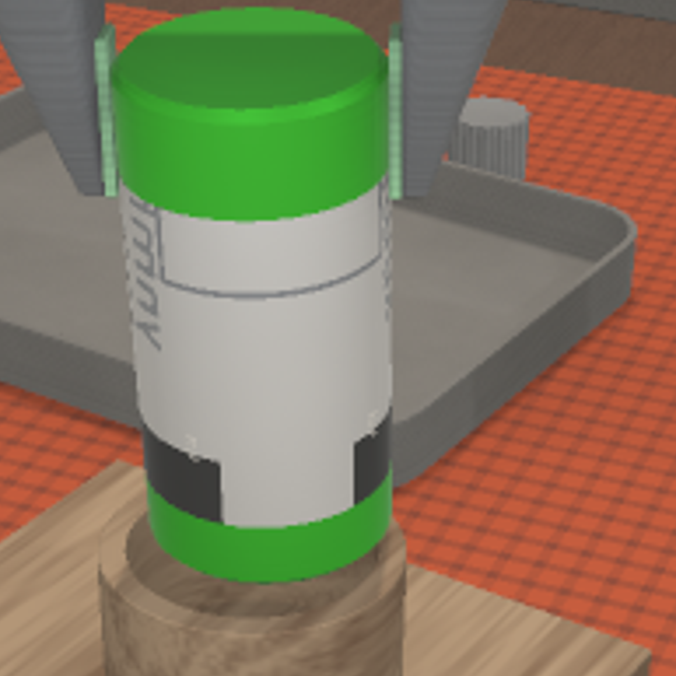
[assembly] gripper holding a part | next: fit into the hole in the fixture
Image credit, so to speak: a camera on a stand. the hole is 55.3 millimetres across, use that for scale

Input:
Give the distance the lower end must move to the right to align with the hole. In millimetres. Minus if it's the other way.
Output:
-4
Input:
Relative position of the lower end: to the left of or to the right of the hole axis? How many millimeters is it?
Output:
right, 4 mm
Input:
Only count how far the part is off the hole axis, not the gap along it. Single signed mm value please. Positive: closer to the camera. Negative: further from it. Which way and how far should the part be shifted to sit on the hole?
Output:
9
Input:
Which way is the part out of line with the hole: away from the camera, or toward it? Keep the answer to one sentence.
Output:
It is out of line away from the camera.
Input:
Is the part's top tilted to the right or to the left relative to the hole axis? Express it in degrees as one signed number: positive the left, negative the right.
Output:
2
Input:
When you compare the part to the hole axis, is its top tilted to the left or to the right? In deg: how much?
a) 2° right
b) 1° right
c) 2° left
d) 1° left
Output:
c
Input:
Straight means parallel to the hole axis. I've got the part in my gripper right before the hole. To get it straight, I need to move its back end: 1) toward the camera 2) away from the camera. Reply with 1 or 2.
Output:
2
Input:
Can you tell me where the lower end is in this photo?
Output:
(271, 519)
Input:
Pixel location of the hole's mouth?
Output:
(252, 545)
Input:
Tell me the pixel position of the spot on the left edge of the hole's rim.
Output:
(125, 546)
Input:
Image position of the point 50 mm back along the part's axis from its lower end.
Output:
(261, 316)
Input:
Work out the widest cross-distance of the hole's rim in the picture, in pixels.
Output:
254 px
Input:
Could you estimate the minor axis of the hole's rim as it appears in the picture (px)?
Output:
138 px
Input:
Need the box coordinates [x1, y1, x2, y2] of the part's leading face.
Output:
[159, 459, 381, 583]
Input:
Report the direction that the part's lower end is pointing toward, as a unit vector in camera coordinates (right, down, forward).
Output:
[0.01, 0.78, 0.63]
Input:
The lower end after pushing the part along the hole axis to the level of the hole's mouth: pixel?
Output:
(271, 524)
